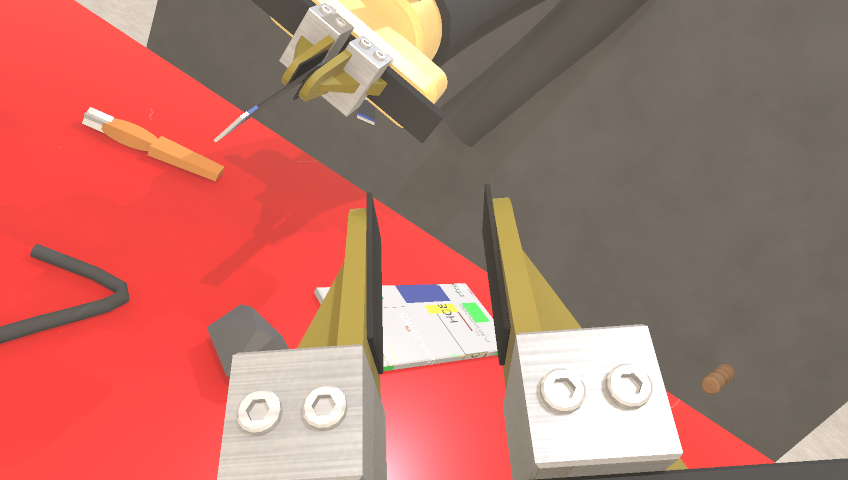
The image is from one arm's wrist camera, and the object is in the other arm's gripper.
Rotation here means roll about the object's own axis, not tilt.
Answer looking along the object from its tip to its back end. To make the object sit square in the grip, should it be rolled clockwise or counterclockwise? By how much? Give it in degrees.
15.2° counterclockwise
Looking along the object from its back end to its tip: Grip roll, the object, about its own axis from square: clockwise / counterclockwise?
counterclockwise
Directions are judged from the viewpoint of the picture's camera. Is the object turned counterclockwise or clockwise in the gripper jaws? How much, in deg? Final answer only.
15.2° clockwise
